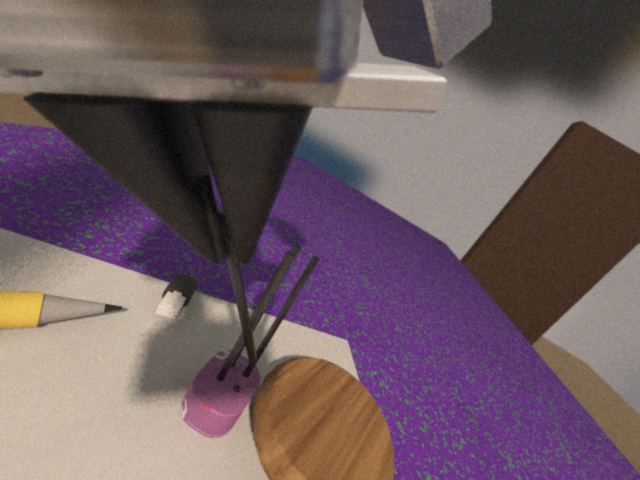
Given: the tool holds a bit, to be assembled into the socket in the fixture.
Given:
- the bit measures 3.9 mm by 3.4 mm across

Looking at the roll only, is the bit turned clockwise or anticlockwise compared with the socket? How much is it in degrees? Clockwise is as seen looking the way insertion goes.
Can't tell exactly from this view: somewhere between 10° clockwise and 24° anticlockwise. I'd look again from closer, or from another side.

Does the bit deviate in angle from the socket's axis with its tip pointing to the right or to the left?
right

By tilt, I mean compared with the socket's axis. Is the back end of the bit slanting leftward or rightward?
It slants leftward.

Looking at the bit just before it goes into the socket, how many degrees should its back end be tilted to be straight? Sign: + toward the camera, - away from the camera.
-22°

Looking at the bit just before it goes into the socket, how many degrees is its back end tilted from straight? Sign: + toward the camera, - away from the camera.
+22°

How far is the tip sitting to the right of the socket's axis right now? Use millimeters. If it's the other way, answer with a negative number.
0.1

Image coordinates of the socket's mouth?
[236, 388]

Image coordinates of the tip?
[253, 361]

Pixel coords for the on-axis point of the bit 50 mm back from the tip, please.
[238, 288]

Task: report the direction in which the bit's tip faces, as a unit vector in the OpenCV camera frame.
[-0.04, 0.80, 0.60]

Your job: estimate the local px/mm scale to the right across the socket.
2.0

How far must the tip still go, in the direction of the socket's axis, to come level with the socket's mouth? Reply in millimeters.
20.2 mm

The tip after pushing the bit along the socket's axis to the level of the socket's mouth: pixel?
[236, 388]
